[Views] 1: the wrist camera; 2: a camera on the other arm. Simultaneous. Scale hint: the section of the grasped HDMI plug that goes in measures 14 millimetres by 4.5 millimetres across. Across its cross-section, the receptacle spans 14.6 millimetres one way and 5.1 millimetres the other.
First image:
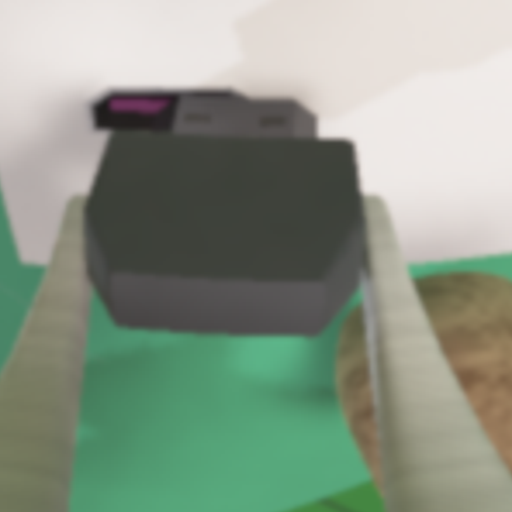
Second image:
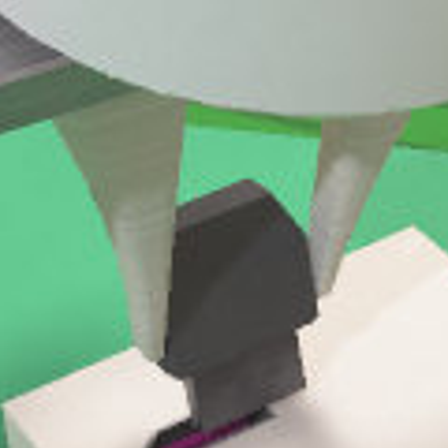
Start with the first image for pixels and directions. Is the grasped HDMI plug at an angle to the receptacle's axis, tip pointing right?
Yes
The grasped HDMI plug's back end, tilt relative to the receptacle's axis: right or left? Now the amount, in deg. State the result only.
3° left
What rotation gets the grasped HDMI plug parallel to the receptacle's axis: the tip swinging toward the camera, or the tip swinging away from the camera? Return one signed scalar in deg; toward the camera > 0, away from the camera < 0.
12
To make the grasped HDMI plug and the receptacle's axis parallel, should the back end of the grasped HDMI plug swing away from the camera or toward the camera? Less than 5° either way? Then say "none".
Away
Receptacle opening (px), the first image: [172, 111]
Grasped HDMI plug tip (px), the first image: [237, 116]
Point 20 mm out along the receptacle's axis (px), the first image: [152, 283]
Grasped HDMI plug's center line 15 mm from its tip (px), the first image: [227, 213]
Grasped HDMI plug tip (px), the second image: [246, 404]
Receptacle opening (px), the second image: [205, 428]
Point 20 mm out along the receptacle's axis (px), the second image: [197, 294]
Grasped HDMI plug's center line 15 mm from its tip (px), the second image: [224, 293]
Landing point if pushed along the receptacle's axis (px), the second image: [246, 408]
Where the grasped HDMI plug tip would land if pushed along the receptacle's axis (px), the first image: [237, 111]
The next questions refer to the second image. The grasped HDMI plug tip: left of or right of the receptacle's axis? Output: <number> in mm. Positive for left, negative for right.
-4.9
